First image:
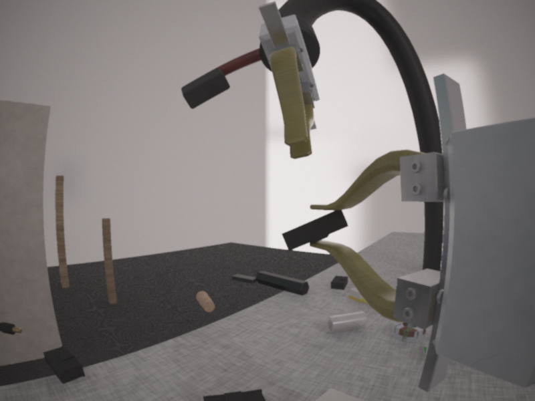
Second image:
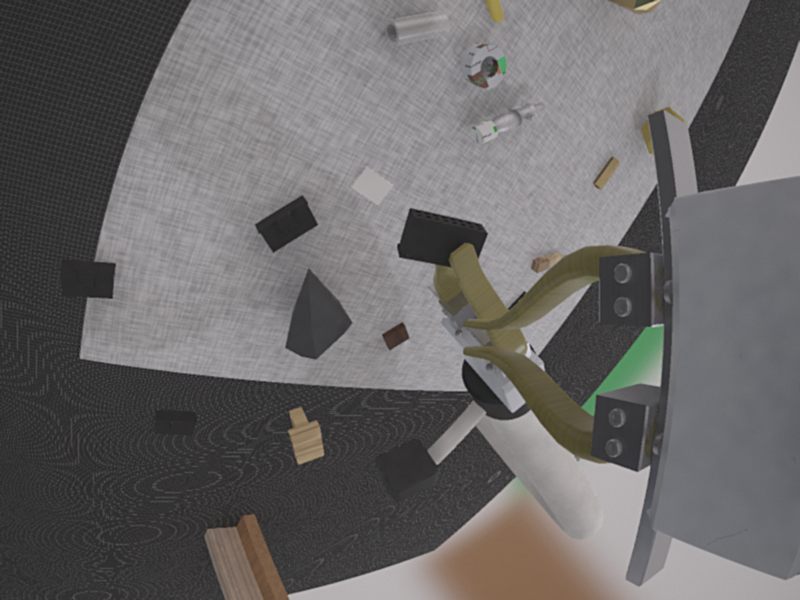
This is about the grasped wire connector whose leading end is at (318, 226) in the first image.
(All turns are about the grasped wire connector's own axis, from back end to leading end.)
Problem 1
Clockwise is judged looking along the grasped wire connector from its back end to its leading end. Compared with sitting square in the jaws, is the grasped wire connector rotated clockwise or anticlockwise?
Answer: anticlockwise
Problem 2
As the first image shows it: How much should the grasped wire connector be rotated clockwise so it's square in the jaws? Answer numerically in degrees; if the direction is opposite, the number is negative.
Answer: 24
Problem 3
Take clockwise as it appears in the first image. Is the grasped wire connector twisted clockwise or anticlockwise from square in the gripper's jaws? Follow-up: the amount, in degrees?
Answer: anticlockwise, 24 degrees
